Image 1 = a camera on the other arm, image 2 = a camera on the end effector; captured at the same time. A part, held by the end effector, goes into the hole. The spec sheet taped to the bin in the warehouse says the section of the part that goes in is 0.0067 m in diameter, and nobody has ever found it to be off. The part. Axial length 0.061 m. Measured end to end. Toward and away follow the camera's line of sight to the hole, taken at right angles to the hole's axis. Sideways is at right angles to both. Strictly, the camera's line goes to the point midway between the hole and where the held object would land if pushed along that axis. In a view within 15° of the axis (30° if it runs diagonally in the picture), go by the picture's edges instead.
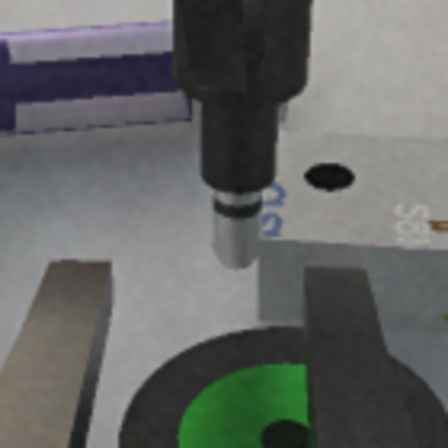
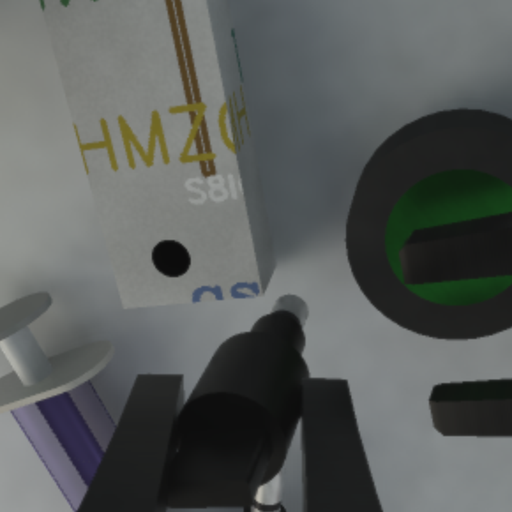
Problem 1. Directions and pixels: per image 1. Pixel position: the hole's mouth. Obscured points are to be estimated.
[329, 176]
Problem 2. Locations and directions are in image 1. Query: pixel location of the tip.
[236, 259]
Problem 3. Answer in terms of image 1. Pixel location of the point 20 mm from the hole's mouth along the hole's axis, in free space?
[335, 59]
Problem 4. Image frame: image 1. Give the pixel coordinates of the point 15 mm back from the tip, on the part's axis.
[238, 167]
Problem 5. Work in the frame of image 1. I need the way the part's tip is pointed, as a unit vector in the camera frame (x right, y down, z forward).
[-0.01, 0.81, 0.59]
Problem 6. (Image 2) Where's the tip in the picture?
[293, 306]
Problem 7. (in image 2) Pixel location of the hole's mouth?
[171, 258]
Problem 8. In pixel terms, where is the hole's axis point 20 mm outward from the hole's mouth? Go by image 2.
[139, 303]
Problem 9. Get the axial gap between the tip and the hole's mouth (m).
0.0002
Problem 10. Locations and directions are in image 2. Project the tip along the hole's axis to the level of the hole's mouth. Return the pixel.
[293, 305]
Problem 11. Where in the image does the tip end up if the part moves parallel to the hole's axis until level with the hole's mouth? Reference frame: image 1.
[236, 260]
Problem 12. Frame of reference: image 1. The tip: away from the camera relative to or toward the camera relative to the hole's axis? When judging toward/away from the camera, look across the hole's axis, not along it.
toward
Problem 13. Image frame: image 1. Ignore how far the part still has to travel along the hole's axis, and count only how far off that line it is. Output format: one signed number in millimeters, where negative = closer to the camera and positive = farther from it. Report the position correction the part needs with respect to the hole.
21.1
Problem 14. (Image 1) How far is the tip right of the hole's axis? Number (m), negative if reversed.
-0.0131
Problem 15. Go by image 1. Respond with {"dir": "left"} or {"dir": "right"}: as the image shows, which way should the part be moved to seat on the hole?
{"dir": "right"}
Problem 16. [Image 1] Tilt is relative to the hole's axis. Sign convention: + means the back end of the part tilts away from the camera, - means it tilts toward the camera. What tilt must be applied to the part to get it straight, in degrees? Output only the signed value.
-2
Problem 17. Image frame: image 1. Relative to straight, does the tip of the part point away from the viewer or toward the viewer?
toward
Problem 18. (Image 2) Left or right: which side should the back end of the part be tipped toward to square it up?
Right
